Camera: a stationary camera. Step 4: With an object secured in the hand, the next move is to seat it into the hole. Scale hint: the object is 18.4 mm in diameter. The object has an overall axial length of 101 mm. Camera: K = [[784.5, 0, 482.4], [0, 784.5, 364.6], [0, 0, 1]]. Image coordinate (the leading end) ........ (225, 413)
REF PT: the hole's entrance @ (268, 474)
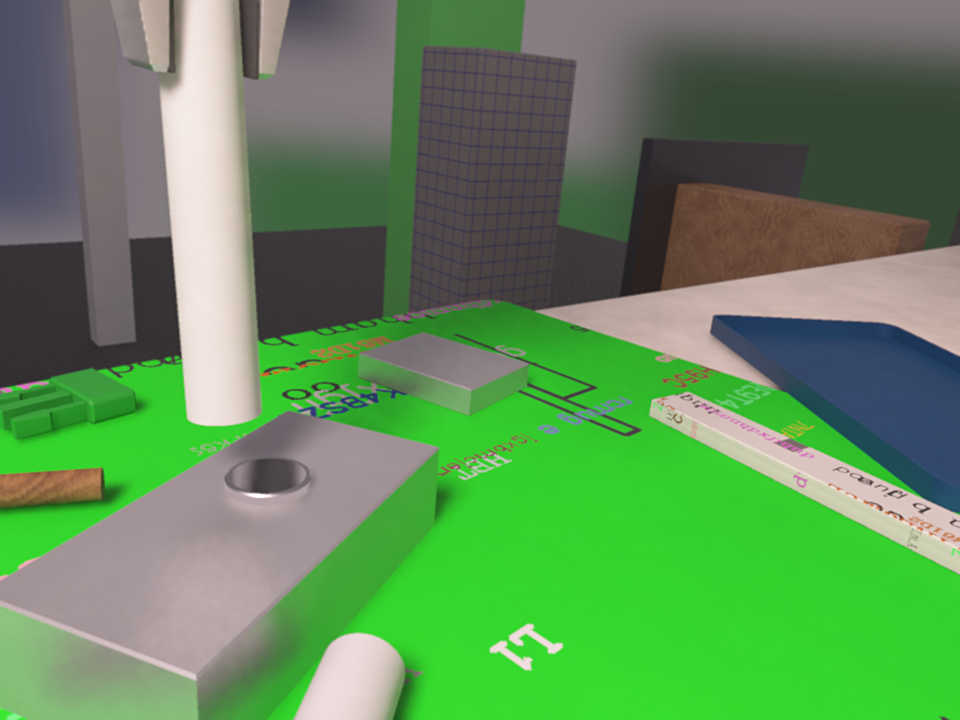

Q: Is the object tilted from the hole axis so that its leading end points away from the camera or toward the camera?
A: toward
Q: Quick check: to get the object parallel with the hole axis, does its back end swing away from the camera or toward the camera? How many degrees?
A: 5 deg toward
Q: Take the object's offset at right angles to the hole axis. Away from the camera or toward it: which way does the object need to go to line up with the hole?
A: toward
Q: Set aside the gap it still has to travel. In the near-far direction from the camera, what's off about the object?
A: It's too far from the camera.
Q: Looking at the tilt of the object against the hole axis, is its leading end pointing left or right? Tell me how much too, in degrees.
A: 2 deg right
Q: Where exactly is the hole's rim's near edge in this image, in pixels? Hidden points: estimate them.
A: (269, 492)
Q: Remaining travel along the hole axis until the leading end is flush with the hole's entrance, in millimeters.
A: 15.6 mm
